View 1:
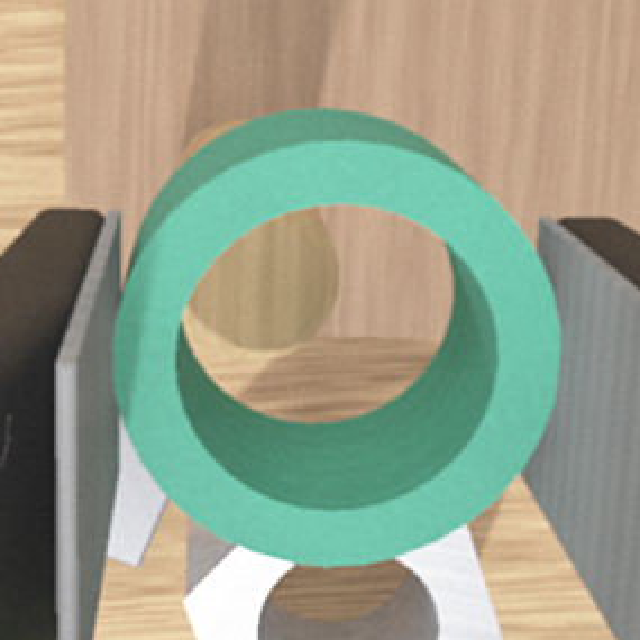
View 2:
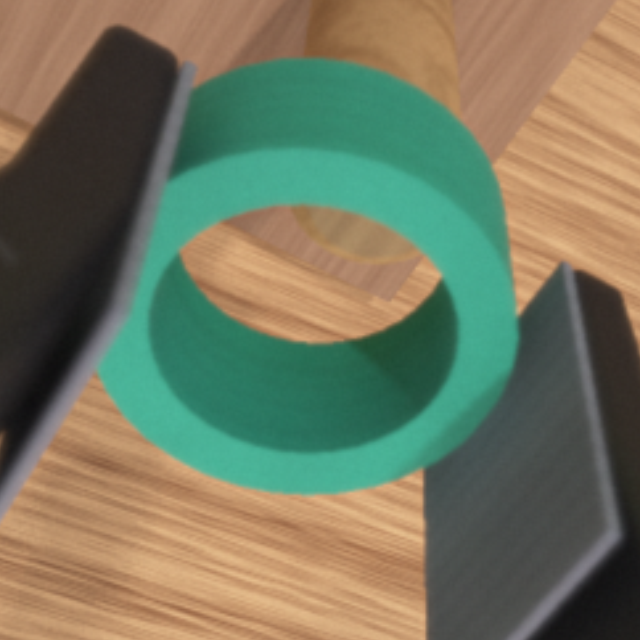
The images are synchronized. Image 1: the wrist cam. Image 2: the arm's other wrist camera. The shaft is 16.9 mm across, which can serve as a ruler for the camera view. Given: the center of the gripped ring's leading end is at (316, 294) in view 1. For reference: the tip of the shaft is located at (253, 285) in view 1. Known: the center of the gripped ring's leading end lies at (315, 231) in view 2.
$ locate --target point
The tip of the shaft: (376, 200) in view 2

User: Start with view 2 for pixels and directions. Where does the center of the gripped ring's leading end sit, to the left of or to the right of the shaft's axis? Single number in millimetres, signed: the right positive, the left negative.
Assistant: -5.3
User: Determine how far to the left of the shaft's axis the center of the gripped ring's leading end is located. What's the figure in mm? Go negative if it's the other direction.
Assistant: 5.3
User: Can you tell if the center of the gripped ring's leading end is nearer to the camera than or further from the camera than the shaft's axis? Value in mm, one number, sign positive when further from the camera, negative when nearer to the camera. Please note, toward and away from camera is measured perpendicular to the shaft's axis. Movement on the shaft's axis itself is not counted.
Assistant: -0.9
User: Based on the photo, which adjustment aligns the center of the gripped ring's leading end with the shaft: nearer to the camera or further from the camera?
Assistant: further
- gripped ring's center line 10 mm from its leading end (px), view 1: (328, 334)
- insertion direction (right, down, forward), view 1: [-0.01, -0.18, 0.98]
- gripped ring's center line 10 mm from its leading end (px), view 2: (309, 295)
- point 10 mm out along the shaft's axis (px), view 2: (375, 258)
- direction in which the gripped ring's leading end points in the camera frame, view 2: [-0.08, -0.56, 0.83]
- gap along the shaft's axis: 7.6 mm
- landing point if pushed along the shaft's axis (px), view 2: (319, 188)
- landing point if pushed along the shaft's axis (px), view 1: (308, 269)
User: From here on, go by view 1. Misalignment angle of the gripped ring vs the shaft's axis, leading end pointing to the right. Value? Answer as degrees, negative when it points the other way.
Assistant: 0.0
